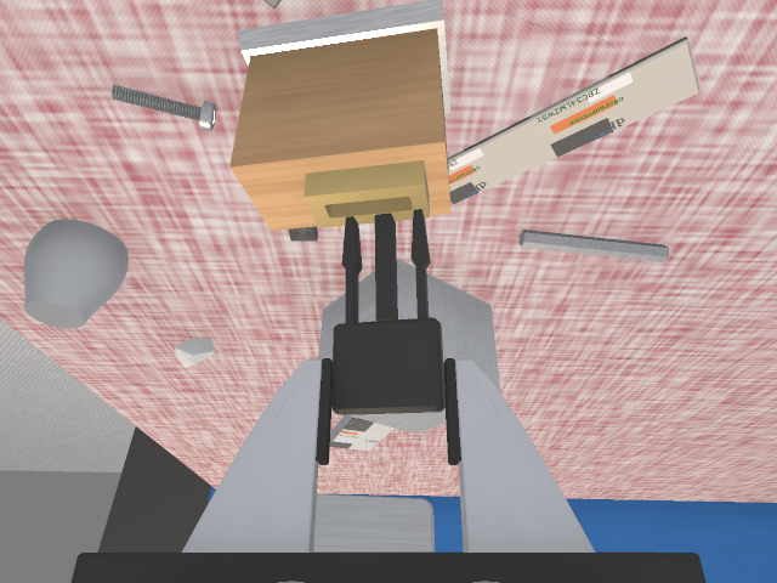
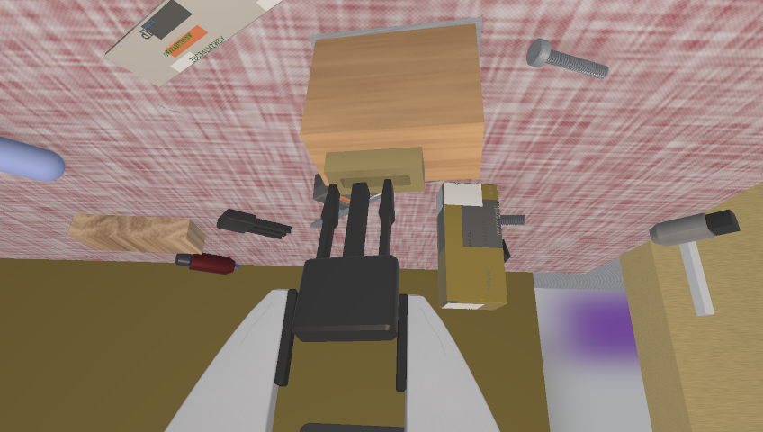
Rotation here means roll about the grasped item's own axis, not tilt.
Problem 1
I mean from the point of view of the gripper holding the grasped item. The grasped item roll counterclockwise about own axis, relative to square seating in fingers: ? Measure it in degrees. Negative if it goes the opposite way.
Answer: 12
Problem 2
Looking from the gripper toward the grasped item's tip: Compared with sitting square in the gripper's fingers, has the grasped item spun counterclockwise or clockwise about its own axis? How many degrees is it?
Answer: 12° counterclockwise
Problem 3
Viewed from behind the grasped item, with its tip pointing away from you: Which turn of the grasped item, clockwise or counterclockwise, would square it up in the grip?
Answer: clockwise
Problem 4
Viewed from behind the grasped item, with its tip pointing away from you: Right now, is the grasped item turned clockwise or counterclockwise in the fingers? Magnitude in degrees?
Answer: 12° counterclockwise
